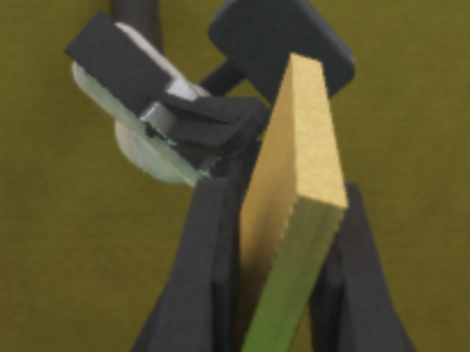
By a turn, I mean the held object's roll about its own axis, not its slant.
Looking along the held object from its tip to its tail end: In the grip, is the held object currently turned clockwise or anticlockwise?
Anticlockwise
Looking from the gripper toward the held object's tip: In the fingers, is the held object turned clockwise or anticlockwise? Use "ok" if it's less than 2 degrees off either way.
Clockwise
